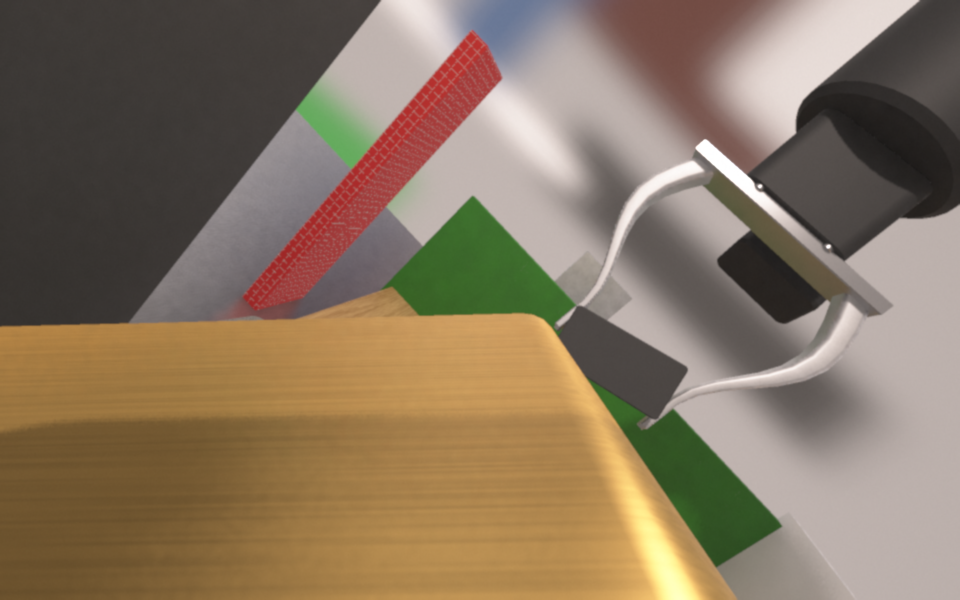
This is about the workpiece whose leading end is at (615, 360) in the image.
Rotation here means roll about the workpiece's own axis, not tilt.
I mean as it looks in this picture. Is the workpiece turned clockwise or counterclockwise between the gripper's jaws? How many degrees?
Counterclockwise, 18 degrees
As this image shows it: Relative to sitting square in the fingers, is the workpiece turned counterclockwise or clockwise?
Counterclockwise
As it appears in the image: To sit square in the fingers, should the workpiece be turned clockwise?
Yes
